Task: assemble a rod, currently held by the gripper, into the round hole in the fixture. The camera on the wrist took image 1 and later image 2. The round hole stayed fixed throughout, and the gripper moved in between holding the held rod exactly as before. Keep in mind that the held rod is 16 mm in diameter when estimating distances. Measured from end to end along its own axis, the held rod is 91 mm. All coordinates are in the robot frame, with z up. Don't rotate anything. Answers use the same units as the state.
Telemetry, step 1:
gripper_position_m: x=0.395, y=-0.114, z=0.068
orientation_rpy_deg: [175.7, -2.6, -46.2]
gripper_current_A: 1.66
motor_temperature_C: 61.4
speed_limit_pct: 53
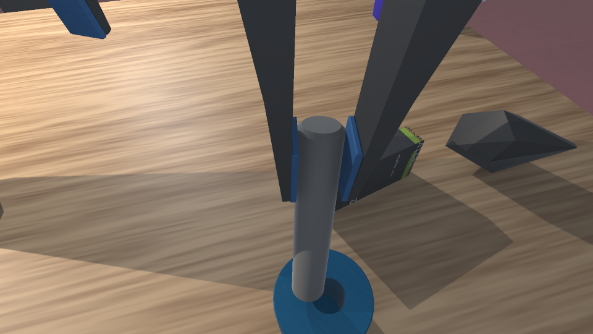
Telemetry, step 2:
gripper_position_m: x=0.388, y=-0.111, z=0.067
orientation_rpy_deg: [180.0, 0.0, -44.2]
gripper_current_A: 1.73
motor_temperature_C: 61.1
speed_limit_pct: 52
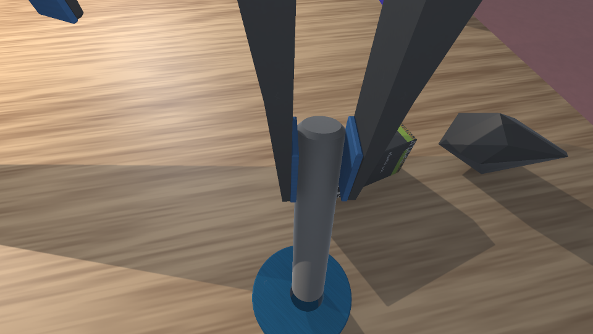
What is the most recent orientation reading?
[180.0, 0.0, -44.2]
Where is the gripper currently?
x=0.388, y=-0.111, z=0.067
